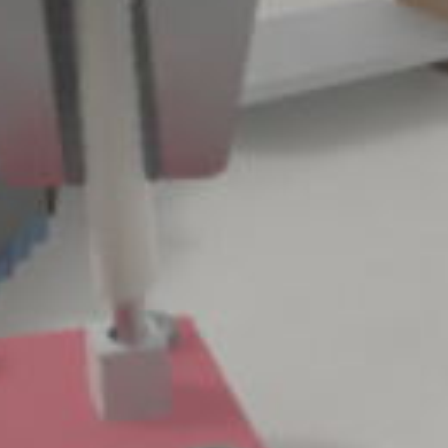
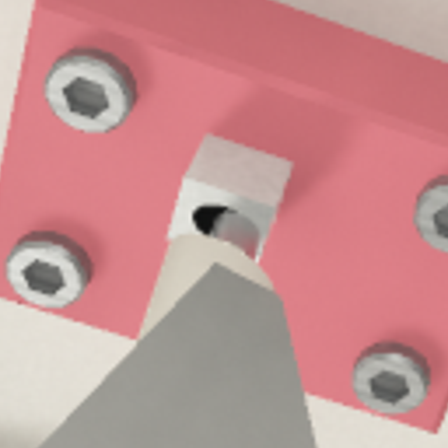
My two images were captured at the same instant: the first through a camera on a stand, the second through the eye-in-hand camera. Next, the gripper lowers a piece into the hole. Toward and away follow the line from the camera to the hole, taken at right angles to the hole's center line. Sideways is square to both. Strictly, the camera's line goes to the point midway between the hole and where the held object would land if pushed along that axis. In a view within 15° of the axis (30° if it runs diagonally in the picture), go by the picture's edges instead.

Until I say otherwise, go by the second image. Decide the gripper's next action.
Swing the piece's back end 3° left and 2° toward the camera, pivoting on its leading end. Turn it 25° counterclockwise, as seen from its back end. Move the piece 1.3 mm left. Then slide it straight in.
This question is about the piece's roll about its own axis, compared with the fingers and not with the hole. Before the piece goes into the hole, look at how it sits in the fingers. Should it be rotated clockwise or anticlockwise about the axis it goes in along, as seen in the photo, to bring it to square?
It should be rotated anticlockwise.
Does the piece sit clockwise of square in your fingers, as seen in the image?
Yes
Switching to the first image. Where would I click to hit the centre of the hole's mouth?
(126, 333)
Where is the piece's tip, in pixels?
(132, 337)
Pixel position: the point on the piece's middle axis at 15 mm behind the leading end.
(116, 170)
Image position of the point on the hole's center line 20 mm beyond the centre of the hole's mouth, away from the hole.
(115, 105)
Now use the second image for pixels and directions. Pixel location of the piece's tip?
(238, 229)
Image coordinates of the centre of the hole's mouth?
(220, 223)
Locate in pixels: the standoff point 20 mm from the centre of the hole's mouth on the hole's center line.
(140, 397)
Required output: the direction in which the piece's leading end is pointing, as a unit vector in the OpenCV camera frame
[0.00, -0.58, 0.81]
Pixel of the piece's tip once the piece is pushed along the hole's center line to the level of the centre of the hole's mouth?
(239, 227)
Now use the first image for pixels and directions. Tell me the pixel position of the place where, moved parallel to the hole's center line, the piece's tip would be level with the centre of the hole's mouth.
(132, 339)
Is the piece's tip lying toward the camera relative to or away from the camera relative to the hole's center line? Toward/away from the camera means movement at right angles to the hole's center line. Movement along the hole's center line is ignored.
toward
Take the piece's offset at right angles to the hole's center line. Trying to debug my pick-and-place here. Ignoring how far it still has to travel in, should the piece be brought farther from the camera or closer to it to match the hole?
Farther
